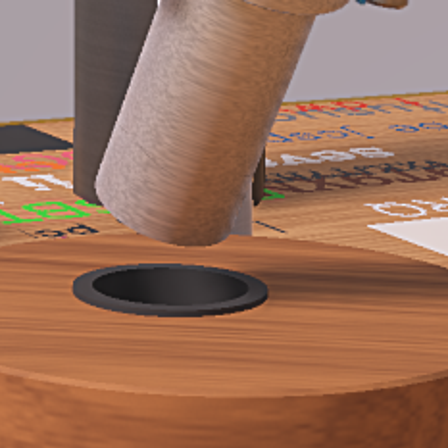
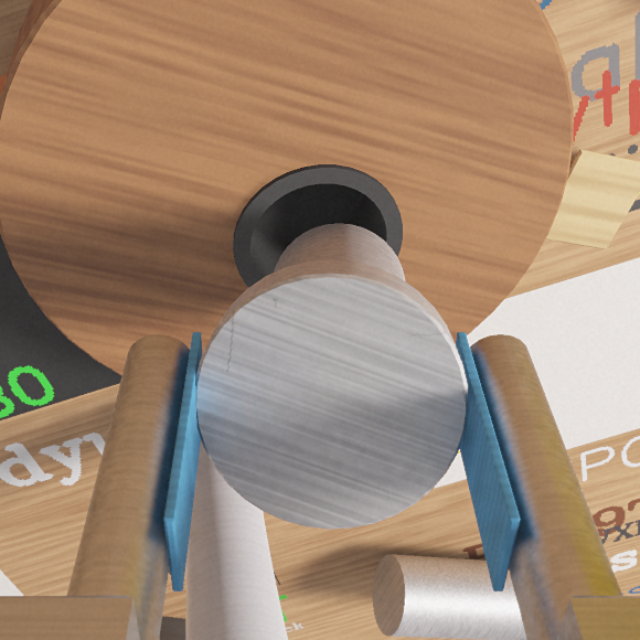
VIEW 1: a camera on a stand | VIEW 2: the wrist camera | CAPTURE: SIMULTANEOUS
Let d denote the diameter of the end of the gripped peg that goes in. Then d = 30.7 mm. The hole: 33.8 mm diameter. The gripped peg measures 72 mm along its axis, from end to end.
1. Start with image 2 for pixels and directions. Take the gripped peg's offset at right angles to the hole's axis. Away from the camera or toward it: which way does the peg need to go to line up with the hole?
toward
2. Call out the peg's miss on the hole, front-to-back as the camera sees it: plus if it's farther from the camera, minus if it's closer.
+0.9 mm
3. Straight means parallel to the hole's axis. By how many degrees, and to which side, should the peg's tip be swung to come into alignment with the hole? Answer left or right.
5.2 degrees, left
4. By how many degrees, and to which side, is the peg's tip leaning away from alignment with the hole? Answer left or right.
5.2 degrees, right
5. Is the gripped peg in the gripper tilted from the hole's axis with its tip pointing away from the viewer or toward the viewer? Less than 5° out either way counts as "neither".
Away
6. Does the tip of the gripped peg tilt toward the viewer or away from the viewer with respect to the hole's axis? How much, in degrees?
Away, 25.2°
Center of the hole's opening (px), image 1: (170, 286)
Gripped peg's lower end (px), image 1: (164, 203)
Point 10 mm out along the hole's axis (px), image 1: (171, 241)
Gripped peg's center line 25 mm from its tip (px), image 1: (200, 108)
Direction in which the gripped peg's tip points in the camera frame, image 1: [-0.41, 0.74, 0.54]
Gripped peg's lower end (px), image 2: (338, 289)
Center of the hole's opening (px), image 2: (319, 244)
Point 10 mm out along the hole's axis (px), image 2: (326, 268)
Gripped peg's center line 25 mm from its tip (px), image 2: (336, 320)
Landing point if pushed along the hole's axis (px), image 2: (324, 245)
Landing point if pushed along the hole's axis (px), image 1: (163, 285)
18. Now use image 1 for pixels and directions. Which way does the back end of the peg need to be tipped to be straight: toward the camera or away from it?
The back end needs to be tipped away from the camera.
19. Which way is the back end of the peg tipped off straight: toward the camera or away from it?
The back end is tipped toward the camera.
